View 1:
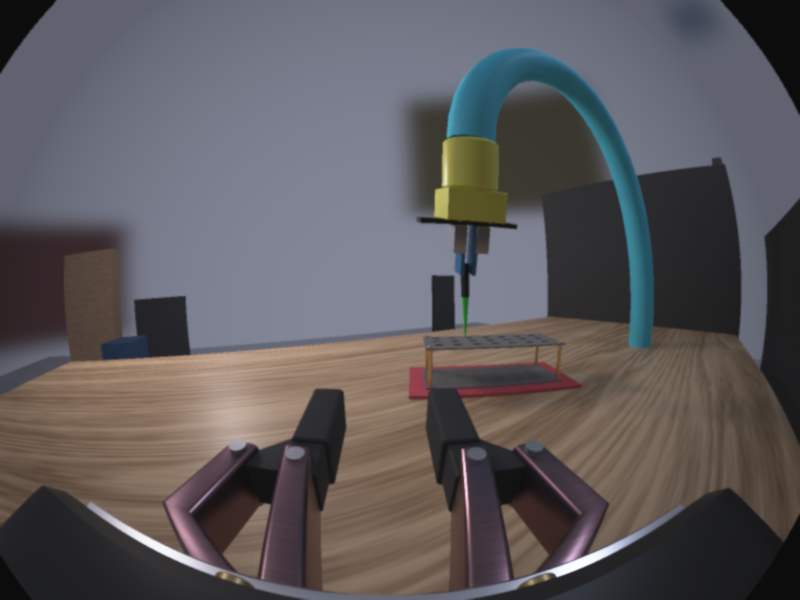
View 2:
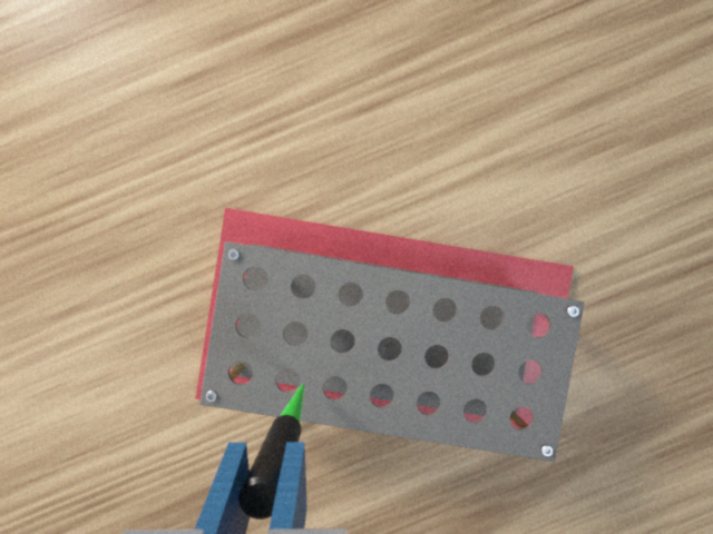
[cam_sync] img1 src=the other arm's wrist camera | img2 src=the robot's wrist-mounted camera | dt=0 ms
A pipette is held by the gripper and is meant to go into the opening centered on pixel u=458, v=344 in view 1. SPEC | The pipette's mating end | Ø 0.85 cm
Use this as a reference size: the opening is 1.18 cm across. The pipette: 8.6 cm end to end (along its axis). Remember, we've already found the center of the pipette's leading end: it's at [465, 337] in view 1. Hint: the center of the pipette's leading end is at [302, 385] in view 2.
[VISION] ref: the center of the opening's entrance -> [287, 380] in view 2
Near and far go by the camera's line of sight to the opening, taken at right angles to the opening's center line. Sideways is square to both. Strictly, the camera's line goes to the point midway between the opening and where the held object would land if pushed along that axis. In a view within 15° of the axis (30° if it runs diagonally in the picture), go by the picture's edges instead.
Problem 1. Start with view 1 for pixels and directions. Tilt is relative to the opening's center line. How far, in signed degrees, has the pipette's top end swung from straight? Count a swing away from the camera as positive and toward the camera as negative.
+1.5°
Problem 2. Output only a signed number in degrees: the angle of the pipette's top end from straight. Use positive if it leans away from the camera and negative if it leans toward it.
1.5
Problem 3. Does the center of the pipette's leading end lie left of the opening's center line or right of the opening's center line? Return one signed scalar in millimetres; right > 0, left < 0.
+8
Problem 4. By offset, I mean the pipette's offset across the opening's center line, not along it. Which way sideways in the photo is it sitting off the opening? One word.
right
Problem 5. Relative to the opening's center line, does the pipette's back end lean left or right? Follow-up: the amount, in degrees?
right, 0.1°
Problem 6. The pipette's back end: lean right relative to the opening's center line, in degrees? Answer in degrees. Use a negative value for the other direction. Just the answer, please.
+0.1
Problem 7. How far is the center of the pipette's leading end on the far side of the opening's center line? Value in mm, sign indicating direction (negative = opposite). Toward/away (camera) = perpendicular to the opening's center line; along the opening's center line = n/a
+3
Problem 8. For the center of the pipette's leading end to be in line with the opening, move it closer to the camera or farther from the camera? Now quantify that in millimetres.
closer, 3 mm
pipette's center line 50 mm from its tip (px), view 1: [465, 294]
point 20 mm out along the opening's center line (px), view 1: [458, 327]
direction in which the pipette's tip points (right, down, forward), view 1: [0.02, 1.00, 0.06]
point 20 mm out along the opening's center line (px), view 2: [279, 395]
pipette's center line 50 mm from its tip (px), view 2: [284, 433]
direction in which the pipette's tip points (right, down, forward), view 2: [-0.02, -0.01, 1.00]
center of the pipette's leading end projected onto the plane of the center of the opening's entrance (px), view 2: [305, 379]
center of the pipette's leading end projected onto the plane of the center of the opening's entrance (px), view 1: [465, 344]
